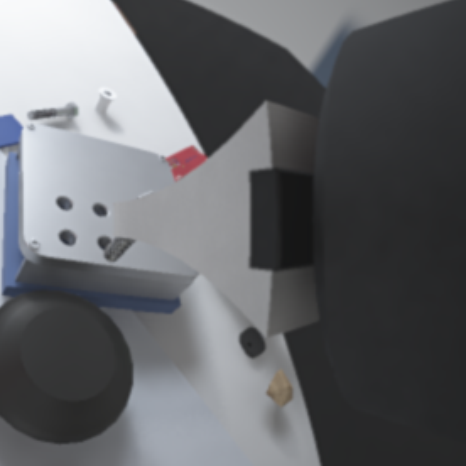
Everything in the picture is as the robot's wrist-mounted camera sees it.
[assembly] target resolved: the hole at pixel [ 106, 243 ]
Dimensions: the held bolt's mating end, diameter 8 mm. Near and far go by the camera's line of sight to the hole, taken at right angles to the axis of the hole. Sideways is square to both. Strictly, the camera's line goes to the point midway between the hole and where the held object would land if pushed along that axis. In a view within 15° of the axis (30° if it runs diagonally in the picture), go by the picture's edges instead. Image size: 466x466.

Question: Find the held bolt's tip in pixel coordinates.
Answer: (110, 255)
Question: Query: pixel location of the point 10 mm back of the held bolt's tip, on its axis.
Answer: (118, 246)
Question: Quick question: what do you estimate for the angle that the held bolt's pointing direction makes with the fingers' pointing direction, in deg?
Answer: 28
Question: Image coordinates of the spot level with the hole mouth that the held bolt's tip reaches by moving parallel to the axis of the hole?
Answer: (101, 267)
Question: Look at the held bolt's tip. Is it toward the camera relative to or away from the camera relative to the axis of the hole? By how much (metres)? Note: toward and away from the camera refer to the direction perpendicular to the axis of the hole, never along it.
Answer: 0.0151 m toward
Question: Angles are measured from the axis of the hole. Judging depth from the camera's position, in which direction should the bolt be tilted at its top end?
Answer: Away from the camera's position
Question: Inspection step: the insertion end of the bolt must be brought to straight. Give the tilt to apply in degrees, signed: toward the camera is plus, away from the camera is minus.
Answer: 12°
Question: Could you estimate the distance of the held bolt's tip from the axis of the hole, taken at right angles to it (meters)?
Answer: 0.0160
